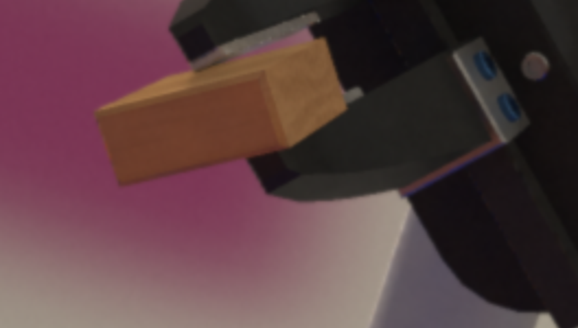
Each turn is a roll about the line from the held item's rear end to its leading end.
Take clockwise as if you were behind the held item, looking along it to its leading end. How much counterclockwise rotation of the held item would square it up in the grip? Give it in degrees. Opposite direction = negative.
-14.6

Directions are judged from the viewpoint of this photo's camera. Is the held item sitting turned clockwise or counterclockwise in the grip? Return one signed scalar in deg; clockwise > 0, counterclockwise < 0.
14.6

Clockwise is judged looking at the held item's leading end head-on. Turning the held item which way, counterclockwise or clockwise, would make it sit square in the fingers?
Counterclockwise

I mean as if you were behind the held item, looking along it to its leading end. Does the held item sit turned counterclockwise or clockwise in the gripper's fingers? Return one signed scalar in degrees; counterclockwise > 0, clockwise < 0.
14.6
